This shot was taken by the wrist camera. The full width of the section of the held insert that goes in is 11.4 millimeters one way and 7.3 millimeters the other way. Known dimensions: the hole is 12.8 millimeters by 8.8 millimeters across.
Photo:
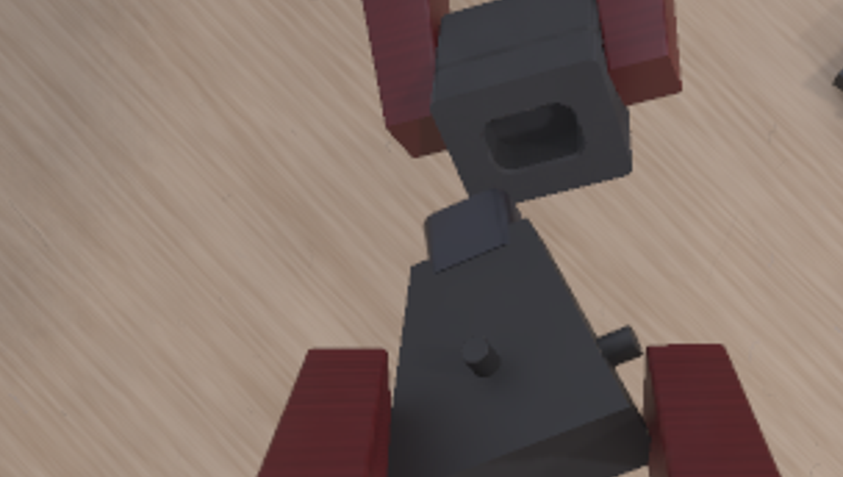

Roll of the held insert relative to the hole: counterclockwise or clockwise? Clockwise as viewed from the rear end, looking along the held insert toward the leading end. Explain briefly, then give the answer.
Across its leading end, its midline runs from (432, 235) to (511, 201)
Matched to the hole, that would run from (430, 232) to (513, 203)
So it's rolled about 6° counterclockwise
Final answer: counterclockwise
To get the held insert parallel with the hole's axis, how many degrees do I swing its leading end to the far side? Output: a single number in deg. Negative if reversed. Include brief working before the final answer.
If it were straight, the held insert would be seen about 39° from end-on
It's seen about 47° from end-on
Its rear end leans 47 - 39 = 8° to the far side, so its leading end points to the near side
Final answer: 8
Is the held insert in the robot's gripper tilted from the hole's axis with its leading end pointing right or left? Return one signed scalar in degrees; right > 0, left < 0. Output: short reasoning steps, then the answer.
Leading end at (472, 218)
30 mm back along its center line: (511, 417)
If it were straight, that would be at (459, 395)
The difference has a component of 52.9 px right
At about 9.31 px/mm, that's 52.9 / 9.31 = 5.7 mm
Its rear end leans asin(5.7 / 30) = 11° that way, so its leading end points left
Final answer: -11
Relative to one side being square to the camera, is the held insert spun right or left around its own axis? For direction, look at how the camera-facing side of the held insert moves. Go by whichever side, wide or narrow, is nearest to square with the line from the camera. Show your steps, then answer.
Across its leading end, its midline runs from (432, 235) to (511, 201)
Square to the camera, that would run from (428, 226) to (515, 209)
So it's rolled about 17° left
Final answer: left
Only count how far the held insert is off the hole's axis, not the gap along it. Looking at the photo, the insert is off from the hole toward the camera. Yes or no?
Yes
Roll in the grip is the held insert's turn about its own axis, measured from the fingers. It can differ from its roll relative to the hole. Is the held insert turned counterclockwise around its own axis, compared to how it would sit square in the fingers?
yes
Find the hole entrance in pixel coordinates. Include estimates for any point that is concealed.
(533, 139)
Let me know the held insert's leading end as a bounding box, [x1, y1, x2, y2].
[419, 183, 523, 251]
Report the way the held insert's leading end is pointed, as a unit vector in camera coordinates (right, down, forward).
[-0.17, -0.79, 0.59]
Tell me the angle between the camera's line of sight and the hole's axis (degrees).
35
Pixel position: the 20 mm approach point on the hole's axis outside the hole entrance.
(531, 232)
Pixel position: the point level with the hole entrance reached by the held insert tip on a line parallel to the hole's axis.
(480, 109)
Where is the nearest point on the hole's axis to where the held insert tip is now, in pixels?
(530, 248)
